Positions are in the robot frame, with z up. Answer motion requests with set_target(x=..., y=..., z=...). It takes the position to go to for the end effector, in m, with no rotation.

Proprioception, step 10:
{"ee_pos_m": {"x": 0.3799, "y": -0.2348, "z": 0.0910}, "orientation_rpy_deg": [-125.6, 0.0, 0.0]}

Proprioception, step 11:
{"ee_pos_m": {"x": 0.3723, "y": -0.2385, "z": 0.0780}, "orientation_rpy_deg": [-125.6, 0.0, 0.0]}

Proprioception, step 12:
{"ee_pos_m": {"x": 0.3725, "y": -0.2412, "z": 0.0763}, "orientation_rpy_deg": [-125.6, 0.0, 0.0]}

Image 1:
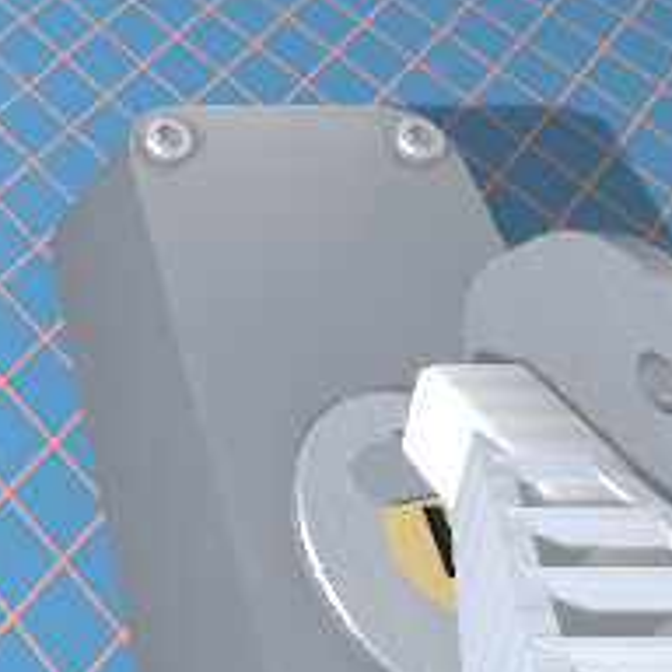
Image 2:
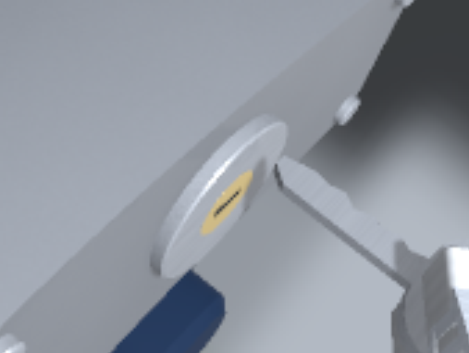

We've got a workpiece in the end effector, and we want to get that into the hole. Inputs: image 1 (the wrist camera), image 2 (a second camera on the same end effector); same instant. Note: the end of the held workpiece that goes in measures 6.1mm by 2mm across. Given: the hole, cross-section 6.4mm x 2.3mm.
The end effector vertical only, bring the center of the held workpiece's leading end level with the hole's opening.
set_target(x=0.3725, y=-0.2412, z=0.0731)
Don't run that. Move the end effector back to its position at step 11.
set_target(x=0.3723, y=-0.2385, z=0.0780)
